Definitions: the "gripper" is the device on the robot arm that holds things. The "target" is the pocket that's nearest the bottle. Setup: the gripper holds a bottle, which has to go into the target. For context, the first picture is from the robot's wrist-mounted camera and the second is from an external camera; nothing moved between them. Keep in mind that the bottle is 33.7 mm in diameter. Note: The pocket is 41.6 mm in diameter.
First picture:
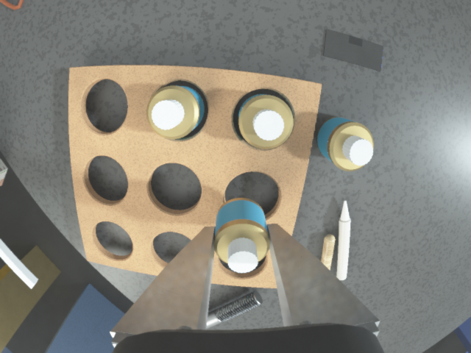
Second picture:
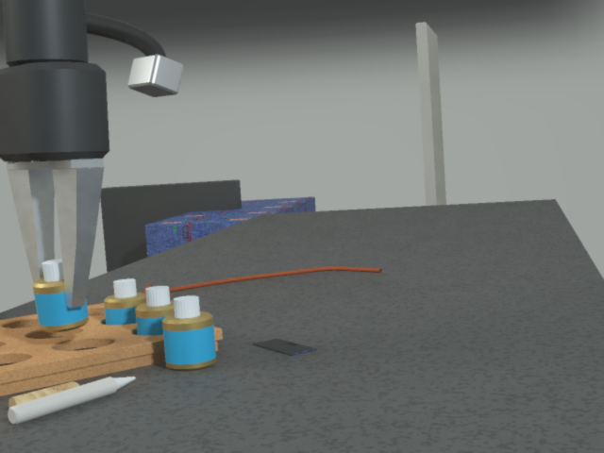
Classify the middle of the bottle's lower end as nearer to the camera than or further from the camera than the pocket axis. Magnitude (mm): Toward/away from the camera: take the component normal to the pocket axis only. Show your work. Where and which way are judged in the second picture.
The second picture: leading end at (65, 326), pocket at (84, 343)
The first picture: leading end at (240, 217), pocket at (252, 198)
Let g be the gap along the axis, d the offset away from the second picture's camera, and s the offset to the right in the second picture
s ≈ -11.6 mm
In the second picture it looks 13.3 mm out along the axis: 0.98 g + 0.2 d = 13.3
In the first picture it looks -10.0 mm across the axis (right is positive): -0.83 d + 0.56 s = -10.0
Solving: g = 12.7 mm, d = 4.2 mm
Answer: Further, 4.2 mm
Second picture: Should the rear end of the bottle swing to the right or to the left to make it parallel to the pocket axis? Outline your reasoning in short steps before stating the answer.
Leading end at (65, 326)
30 mm back along its center line: (58, 284)
If it were straight, that would be at (61, 283)
The difference has a component of 2.9 px to the left
At about 1.5 px/mm, that's 2.9 / 1.5 = 1.9 mm
Its rear end leans asin(1.9 / 30) = 4° that way, so its leading end points to the right
Answer: Right
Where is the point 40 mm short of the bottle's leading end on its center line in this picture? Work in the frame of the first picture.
(242, 255)
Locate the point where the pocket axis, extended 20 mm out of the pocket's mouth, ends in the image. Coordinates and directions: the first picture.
(253, 211)
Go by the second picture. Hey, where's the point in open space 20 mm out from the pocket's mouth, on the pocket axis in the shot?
(81, 315)
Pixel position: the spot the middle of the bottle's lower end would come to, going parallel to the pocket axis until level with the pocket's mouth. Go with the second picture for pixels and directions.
(66, 344)
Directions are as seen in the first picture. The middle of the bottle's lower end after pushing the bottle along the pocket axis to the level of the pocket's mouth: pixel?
(240, 209)
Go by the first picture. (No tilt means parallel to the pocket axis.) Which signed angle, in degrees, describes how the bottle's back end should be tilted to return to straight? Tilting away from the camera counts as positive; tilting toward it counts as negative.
-5°
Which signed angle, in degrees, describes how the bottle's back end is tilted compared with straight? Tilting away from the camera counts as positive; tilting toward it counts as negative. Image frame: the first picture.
+5°
